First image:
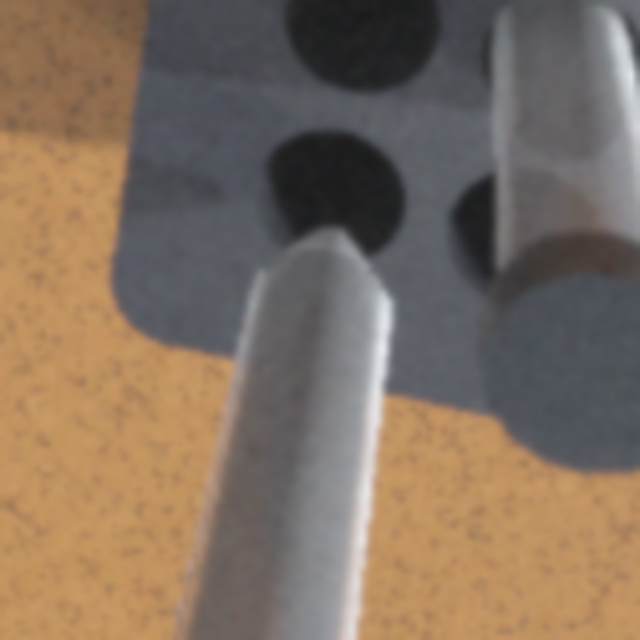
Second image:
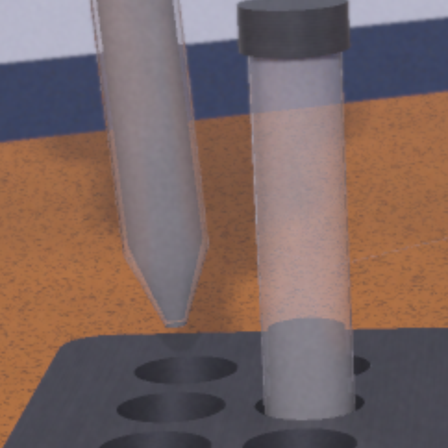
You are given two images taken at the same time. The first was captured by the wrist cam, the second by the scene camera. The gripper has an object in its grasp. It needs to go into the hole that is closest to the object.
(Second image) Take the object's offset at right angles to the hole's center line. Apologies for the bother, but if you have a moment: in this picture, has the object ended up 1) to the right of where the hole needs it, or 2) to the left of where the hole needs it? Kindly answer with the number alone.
2

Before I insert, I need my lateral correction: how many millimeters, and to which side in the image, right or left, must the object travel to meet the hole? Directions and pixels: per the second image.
1.0 mm, right

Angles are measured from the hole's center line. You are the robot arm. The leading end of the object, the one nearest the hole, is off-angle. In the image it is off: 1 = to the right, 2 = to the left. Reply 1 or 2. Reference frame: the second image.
1

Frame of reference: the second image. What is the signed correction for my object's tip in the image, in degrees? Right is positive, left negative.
-4°
